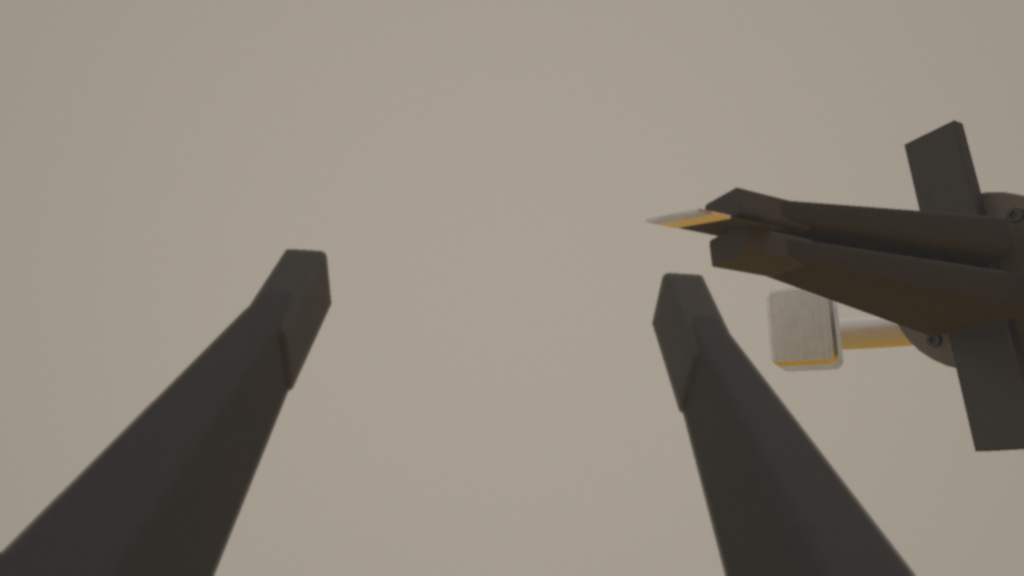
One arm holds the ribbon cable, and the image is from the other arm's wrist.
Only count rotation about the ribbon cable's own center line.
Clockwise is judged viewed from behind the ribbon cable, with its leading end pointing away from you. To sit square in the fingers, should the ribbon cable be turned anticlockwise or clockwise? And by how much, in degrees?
14.5° clockwise
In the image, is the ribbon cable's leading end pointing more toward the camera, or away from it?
toward
